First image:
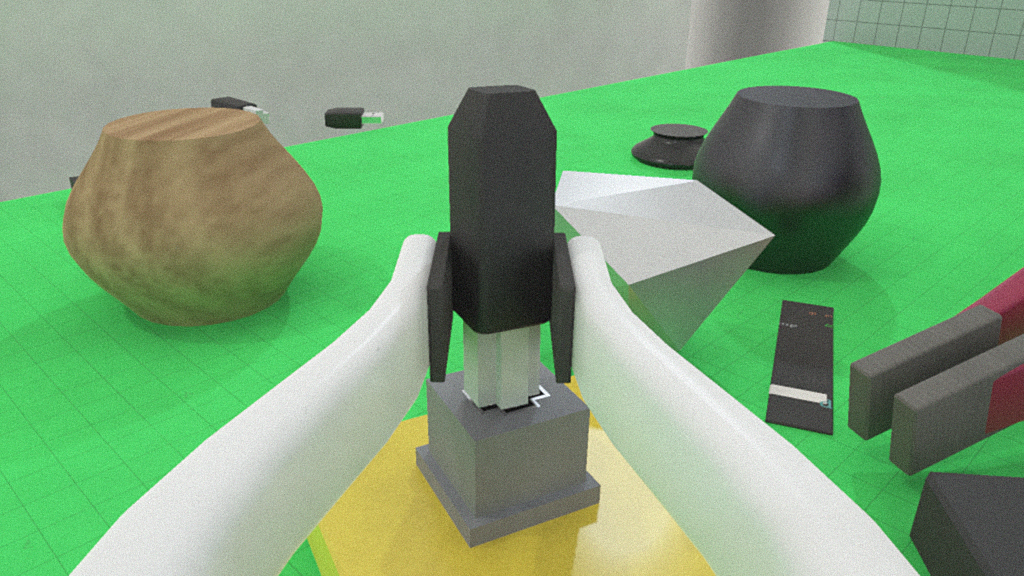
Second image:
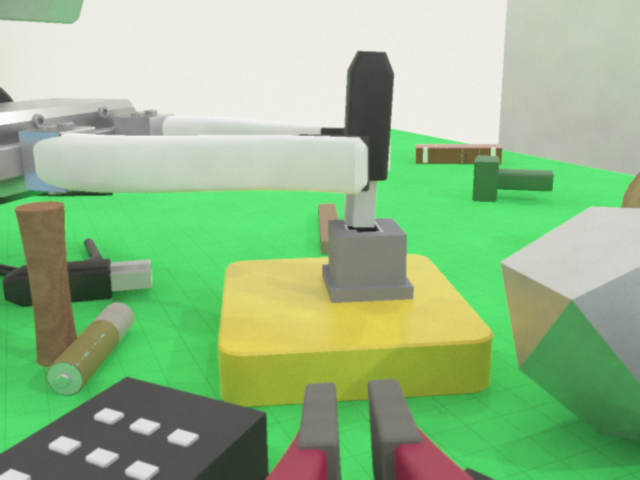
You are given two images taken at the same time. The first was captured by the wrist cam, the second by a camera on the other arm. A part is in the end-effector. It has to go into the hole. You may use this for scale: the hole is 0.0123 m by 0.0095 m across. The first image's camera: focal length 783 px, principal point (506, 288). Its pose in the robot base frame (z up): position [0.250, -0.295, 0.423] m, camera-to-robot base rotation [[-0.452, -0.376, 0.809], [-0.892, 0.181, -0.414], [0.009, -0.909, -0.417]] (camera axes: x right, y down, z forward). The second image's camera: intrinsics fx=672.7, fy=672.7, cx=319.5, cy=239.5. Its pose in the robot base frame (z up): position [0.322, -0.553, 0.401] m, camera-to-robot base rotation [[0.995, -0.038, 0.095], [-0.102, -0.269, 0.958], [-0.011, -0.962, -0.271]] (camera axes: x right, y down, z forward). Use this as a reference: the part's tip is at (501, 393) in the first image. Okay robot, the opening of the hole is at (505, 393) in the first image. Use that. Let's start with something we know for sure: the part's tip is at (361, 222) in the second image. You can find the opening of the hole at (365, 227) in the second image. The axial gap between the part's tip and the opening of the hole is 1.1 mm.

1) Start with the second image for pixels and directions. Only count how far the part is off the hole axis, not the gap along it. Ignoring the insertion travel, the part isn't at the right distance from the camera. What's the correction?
Bring it closer to the camera.
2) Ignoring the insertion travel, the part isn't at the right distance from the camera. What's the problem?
It's too far from the camera.
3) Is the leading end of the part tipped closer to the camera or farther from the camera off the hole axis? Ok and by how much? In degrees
0.5 degrees farther
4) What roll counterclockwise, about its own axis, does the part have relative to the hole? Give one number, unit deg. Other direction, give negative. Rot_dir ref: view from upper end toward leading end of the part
-2.6
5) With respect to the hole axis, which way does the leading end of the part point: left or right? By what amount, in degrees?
2.8 degrees left
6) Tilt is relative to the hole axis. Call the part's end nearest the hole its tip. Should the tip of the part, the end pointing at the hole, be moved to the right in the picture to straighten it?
Yes
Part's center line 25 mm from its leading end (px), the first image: (501, 260)
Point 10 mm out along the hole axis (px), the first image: (506, 344)
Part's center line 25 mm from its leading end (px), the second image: (366, 144)
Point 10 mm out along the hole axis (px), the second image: (366, 196)
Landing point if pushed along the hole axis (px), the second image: (361, 226)
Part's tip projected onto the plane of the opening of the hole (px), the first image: (501, 398)
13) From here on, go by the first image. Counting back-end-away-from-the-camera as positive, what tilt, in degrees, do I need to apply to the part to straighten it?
-2.8 degrees
